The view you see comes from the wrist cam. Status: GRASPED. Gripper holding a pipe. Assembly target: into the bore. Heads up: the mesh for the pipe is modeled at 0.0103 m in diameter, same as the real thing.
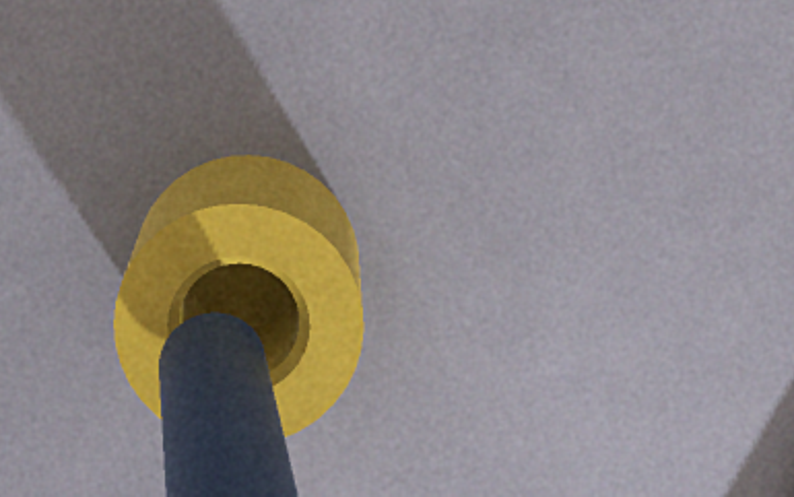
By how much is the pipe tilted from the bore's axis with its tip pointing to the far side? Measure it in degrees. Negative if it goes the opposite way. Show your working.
Tip at [212, 364]
20 mm back along its center line: [227, 466]
If it were straight, that would be at [194, 469]
The difference has a component of 6.2 px to the near side
At about 11.63 px/mm, that's 6.2 / 11.63 = 0.5 mm
Its tail end leans asin(0.5 / 20) = 1° that way, so its tip points to the far side
Answer: 1
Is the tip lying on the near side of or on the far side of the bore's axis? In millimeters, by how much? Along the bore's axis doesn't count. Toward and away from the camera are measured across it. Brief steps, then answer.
Tip at [212, 364], bore at [238, 326]
Gap along the axis ≈ 3.5 mm
Pushed straight in, it lands at [214, 349]
Its miss has a component of 26.5 px to the far side
Scale that way ≈ 9.8 px/mm
Offset = 26.5 / 9.8 = 2.7 mm
Answer: Far side, 2.7 mm
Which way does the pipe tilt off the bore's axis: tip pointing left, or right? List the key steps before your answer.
Tip at [212, 364]
20 mm back along its center line: [227, 466]
If it were straight, that would be at [194, 469]
The difference has a component of 32.2 px right
At about 12.12 px/mm, that's 32.2 / 12.12 = 2.7 mm
Its tail end leans asin(2.7 / 20) = 8° that way, so its tip points left
Answer: Left
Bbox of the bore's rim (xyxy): [178, 267, 298, 383]
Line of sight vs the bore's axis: 23°
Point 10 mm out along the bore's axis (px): [232, 370]
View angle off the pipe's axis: 24°
